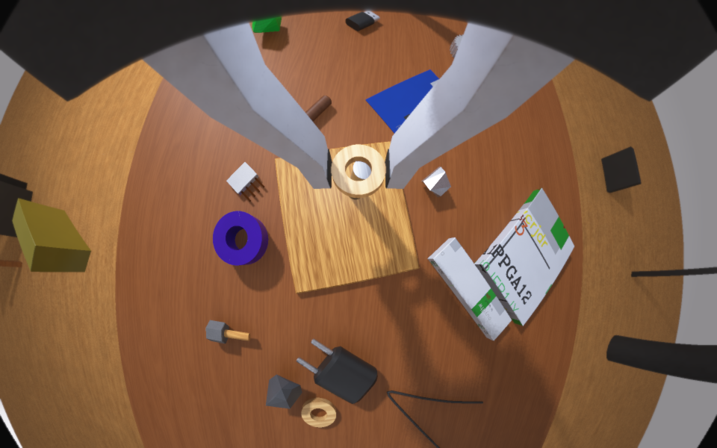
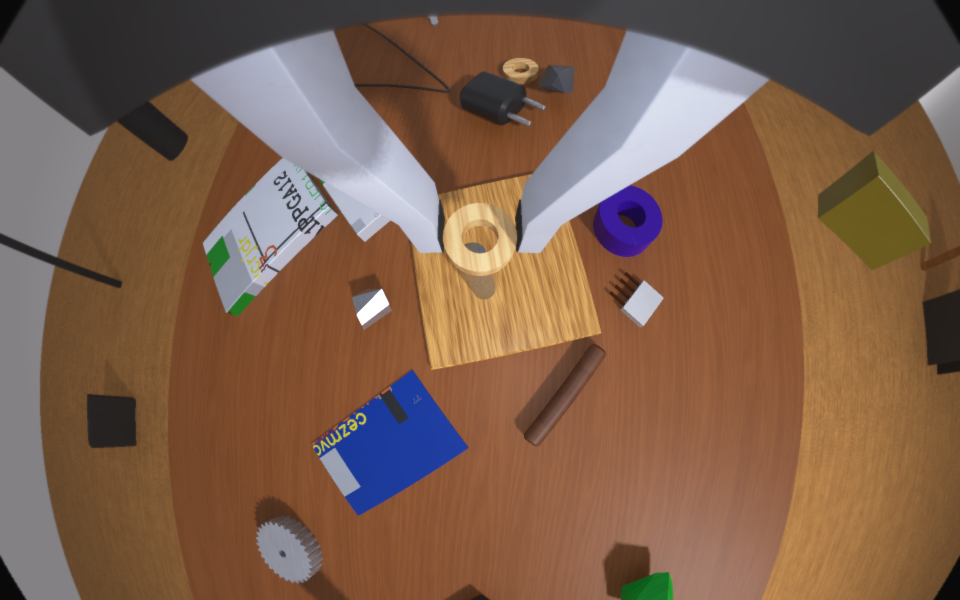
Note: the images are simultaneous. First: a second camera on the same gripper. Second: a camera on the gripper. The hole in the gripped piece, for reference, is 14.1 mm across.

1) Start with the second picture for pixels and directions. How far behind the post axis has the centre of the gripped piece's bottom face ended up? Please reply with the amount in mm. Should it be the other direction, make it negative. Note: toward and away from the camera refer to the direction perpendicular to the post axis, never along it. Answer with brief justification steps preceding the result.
The second picture: lower end at (480,241), post at (471,256)
The first picture: lower end at (358,173), post at (364,168)
Let g be the gap along the axis, d the offset away from the second picture's camera, and s the offset to the right in the second picture
s ≈ 5.0 mm
In the second picture it looks 4.2 mm out along the axis: 0.37 g + 0.93 d - 0.05 s = 4.2
In the first picture it looks -3.6 mm out along the axis: 0.37 g - 0.73 d - 0.57 s = -3.6
Solving: g = 4.2 mm, d = 3.1 mm
=> 3.1
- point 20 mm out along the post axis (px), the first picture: (369,154)
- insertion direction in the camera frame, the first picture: [-0.11, 0.13, 0.98]
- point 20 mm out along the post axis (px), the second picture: (464,237)
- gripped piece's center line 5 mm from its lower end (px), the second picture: (480,237)
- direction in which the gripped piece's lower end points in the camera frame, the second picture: [0.00, 0.18, 0.98]
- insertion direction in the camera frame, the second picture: [0.11, 0.22, 0.97]
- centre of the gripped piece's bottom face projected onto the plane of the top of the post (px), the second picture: (481,245)
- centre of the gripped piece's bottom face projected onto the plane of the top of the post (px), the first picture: (357,175)
